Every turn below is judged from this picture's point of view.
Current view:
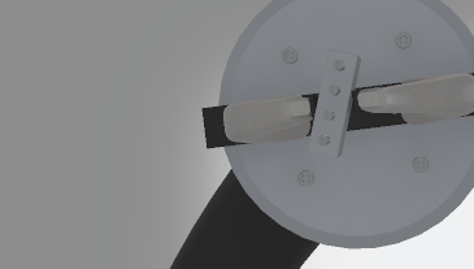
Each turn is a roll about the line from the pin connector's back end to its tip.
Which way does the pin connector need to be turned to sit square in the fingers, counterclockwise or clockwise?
counterclockwise
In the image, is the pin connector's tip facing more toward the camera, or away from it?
toward
